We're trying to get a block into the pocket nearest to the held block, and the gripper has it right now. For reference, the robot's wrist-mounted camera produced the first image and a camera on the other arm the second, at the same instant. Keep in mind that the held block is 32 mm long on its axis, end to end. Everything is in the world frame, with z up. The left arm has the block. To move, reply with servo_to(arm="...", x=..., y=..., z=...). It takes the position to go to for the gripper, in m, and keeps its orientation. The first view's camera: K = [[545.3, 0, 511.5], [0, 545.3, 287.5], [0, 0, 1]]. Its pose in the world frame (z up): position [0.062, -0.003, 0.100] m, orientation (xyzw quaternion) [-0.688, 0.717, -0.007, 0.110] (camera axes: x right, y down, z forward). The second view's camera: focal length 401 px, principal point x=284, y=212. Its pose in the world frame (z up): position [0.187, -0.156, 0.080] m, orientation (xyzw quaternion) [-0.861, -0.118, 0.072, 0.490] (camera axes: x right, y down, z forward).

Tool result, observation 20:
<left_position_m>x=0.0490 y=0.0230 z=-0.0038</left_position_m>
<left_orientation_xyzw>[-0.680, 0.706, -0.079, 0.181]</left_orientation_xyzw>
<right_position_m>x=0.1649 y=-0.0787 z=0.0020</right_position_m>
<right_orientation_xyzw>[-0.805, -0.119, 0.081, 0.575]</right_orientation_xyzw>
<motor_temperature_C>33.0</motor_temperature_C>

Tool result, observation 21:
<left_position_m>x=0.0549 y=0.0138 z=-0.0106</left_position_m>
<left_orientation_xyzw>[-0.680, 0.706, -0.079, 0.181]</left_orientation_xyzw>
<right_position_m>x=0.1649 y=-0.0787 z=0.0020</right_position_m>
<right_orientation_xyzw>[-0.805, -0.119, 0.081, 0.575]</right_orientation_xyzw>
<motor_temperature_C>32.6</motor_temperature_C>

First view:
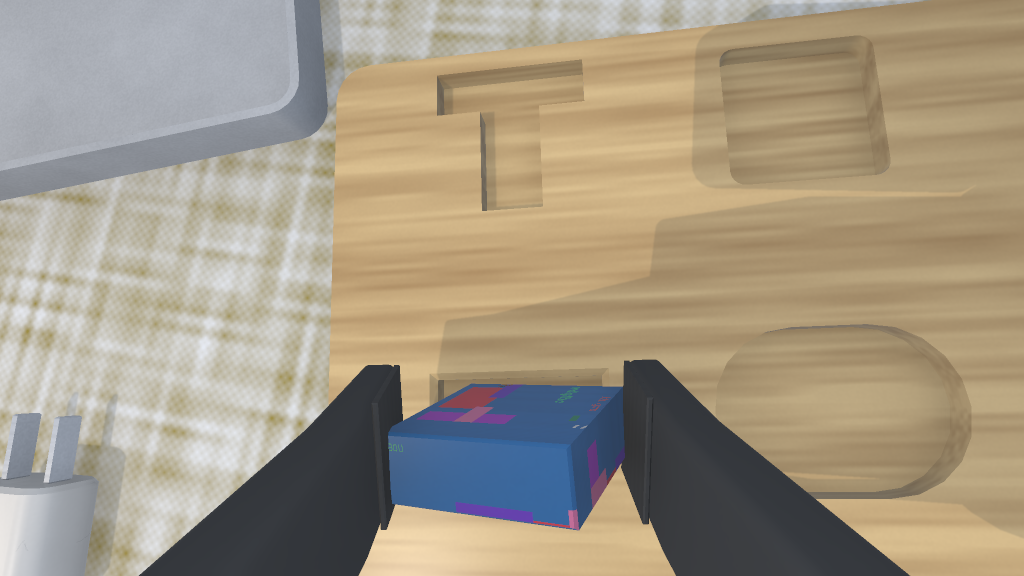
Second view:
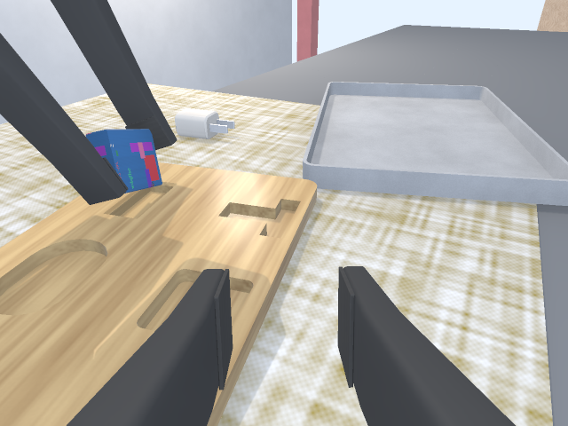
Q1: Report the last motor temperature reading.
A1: 32.6 C
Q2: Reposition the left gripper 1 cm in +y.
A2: servo_to(arm="left", x=0.0549, y=0.0238, z=-0.0106)
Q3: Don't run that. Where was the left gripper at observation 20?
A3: x=0.0490 y=0.0230 z=-0.0038
